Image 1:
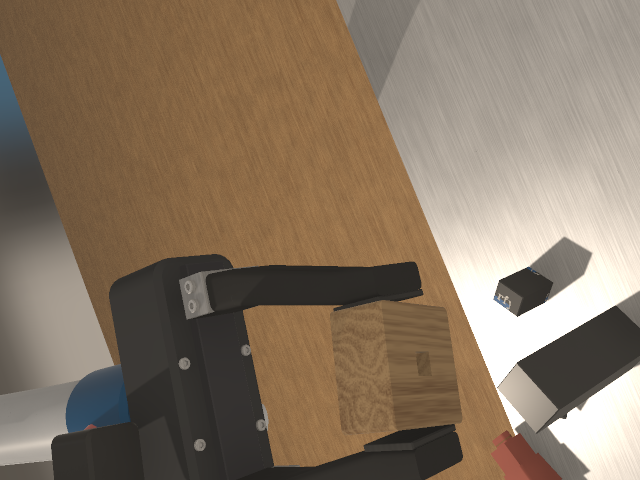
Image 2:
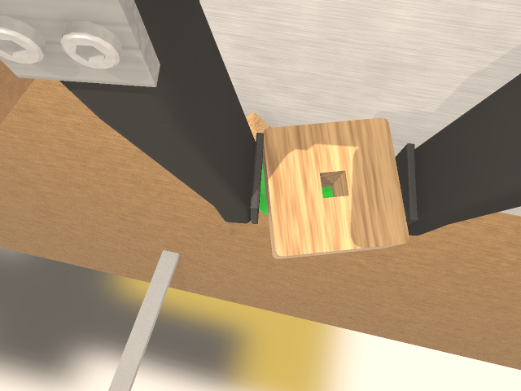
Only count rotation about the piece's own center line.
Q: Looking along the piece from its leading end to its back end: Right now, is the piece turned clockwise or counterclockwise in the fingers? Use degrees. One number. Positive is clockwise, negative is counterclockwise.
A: 10
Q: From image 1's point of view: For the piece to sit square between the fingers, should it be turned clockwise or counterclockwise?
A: Counterclockwise
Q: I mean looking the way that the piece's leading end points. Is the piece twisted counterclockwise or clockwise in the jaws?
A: Counterclockwise
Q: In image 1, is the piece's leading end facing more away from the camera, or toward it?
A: Toward
